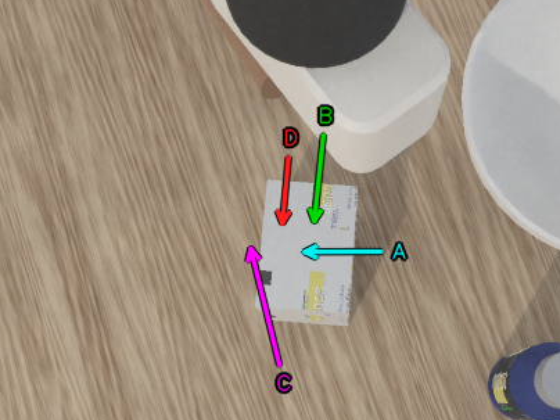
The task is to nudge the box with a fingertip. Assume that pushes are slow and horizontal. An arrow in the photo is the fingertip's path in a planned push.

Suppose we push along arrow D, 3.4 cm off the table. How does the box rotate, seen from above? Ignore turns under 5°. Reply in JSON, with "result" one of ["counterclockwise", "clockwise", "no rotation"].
{"result": "counterclockwise"}
